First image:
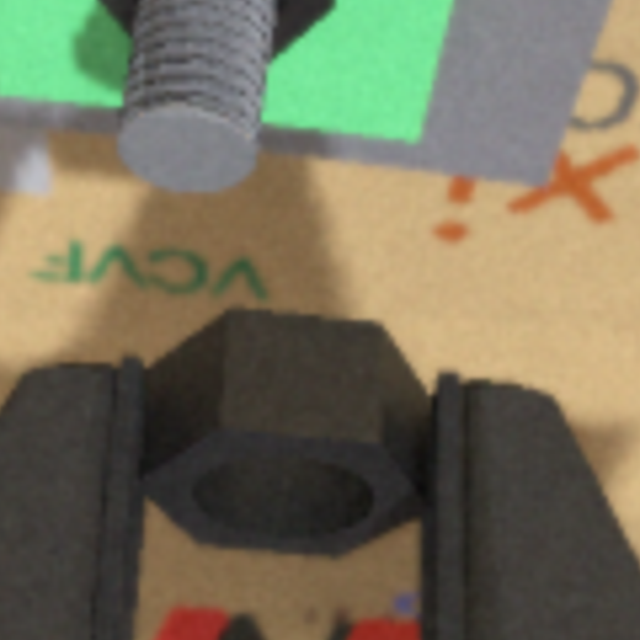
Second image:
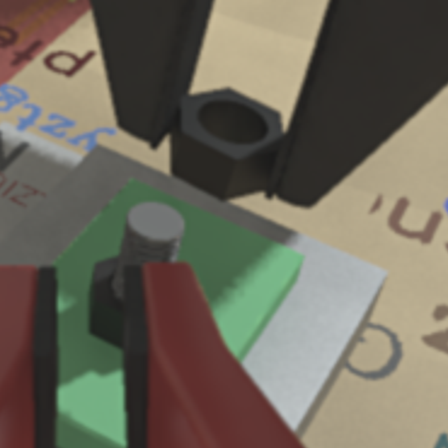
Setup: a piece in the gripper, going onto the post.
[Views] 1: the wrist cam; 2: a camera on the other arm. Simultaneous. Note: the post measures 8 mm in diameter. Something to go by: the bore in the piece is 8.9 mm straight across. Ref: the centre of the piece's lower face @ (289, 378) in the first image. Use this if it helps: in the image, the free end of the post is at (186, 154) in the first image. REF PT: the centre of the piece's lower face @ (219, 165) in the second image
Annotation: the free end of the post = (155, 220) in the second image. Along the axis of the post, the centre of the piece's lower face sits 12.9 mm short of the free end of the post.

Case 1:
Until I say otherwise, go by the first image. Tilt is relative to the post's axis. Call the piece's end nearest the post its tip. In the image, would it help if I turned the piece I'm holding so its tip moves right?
Yes
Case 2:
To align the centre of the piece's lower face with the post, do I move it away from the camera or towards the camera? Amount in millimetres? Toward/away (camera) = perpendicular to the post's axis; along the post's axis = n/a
0 mm
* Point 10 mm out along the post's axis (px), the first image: (164, 310)
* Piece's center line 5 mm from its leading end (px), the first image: (285, 465)
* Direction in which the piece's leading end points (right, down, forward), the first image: [0.07, -0.89, 0.46]
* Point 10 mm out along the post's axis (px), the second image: (168, 161)
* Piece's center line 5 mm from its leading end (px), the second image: (229, 133)
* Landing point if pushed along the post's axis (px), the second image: (200, 242)
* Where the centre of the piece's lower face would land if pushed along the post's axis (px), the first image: (308, 173)
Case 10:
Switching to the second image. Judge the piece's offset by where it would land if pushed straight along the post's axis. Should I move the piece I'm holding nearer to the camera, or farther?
I should move it farther.
